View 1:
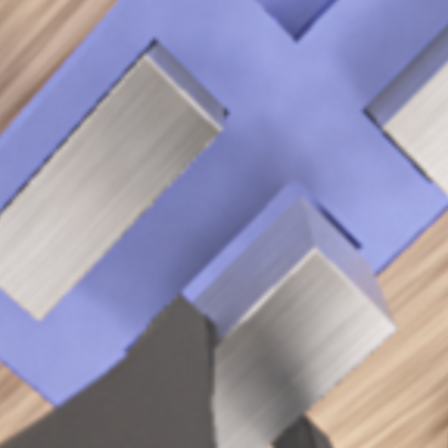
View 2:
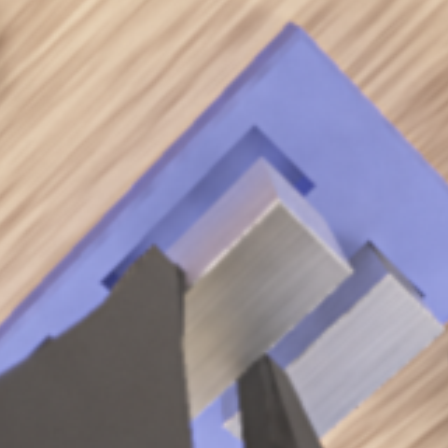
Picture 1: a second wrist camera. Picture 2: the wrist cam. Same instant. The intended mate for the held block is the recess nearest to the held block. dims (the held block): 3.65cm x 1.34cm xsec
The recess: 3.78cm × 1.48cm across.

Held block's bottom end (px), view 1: (240, 319)
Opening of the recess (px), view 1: (240, 299)
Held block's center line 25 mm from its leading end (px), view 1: (241, 387)
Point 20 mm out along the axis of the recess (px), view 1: (241, 343)
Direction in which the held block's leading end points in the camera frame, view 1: [0.01, -0.39, 0.92]
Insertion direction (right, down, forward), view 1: [0.01, -0.39, 0.92]
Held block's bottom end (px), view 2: (207, 269)
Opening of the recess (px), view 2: (205, 235)
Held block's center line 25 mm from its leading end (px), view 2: (212, 326)
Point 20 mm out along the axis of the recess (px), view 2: (208, 270)
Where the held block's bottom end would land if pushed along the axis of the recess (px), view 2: (205, 244)
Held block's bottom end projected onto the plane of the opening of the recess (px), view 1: (240, 289)
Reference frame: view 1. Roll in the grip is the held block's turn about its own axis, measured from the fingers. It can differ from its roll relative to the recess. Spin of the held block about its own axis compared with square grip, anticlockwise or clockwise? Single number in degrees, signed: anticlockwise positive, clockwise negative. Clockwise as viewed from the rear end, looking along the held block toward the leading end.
2
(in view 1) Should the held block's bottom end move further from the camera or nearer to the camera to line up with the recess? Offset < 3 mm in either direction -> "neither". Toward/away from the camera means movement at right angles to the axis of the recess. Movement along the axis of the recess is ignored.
neither
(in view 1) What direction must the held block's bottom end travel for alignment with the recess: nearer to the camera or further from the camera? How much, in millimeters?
Further, 1.6 mm
